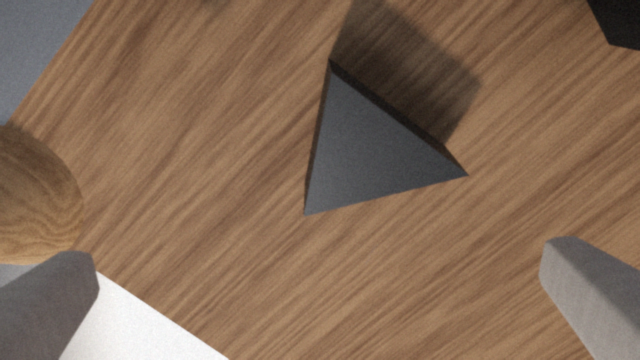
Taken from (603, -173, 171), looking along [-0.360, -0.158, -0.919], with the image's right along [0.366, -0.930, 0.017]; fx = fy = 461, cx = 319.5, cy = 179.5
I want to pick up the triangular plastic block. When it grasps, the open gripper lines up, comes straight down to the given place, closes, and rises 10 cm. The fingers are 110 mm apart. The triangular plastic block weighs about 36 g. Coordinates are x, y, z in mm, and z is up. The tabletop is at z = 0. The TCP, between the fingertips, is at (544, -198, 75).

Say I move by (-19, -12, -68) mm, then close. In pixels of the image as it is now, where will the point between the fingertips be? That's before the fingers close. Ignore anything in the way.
(327, 216)

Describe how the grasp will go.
The fingers miss it, and close on air.

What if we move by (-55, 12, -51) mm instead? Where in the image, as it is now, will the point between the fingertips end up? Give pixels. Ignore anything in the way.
(235, 293)

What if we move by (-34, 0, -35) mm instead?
(281, 286)

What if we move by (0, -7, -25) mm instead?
(341, 226)

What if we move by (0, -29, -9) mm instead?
(416, 279)

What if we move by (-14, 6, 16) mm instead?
(274, 350)

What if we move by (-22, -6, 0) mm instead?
(309, 336)

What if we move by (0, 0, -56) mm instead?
(317, 178)
